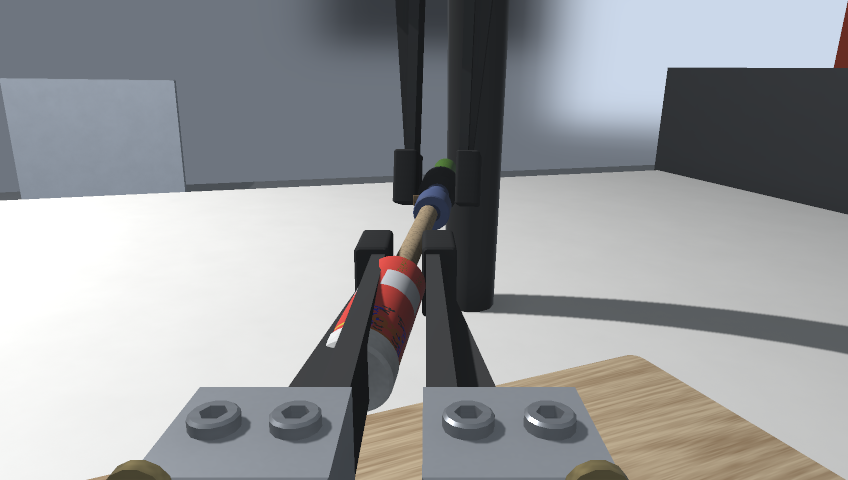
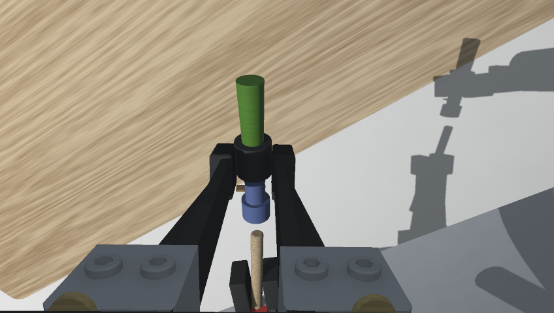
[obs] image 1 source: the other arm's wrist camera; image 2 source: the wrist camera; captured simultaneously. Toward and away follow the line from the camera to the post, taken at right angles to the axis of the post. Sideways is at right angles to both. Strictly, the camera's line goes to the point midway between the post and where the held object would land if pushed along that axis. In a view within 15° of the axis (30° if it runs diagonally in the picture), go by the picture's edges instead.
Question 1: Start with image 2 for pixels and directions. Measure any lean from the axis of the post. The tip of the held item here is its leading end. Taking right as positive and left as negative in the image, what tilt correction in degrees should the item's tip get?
-2°
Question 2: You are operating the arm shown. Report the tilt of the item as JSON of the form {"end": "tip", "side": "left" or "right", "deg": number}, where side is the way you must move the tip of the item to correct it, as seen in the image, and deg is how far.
{"end": "tip", "side": "left", "deg": 2}
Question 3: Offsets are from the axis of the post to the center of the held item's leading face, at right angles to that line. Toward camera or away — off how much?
2 mm away from the camera.
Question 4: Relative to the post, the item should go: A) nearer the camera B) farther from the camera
A
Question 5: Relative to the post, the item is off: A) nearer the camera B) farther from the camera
B
